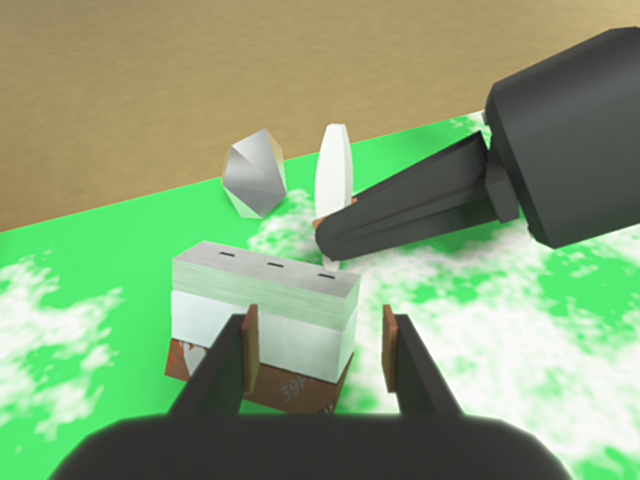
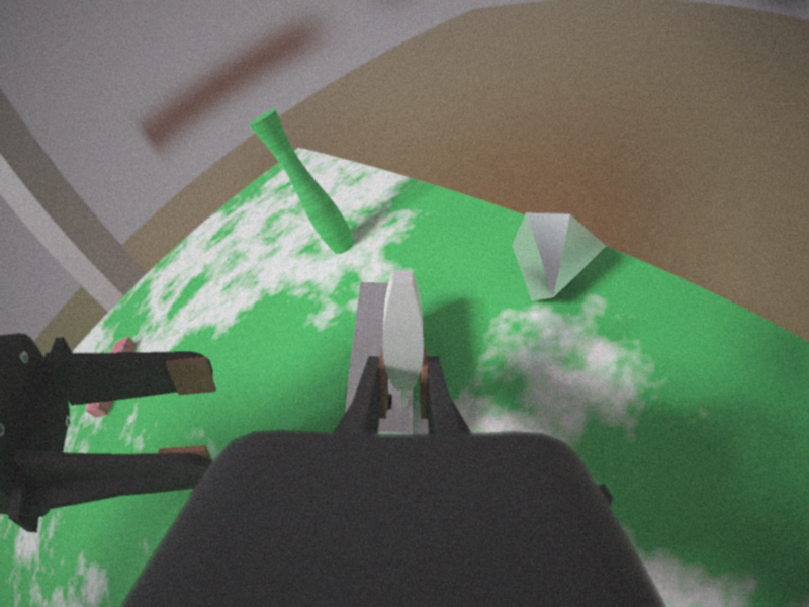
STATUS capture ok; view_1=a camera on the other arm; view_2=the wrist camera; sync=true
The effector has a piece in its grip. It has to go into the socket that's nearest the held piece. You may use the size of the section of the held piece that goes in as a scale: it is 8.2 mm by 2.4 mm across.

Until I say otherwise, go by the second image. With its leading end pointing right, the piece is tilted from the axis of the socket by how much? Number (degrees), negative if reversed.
+4

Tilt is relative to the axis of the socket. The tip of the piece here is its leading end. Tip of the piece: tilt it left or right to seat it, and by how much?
Left by 4°

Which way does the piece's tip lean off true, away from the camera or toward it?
Toward

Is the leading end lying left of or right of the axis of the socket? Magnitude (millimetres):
right, 6.2 mm
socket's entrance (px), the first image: (326, 276)
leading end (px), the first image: (331, 270)
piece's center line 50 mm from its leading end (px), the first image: (335, 161)
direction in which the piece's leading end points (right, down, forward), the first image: [-0.03, 0.92, 0.39]
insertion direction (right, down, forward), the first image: [-0.09, 0.93, 0.35]
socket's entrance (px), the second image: (388, 401)
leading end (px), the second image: (404, 402)
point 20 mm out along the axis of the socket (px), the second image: (389, 374)
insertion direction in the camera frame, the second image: [-0.06, 0.70, 0.72]
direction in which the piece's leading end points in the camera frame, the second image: [0.00, 0.73, 0.68]
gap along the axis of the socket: 0.3 mm
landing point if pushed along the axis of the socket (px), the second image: (404, 402)
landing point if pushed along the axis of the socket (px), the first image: (331, 271)
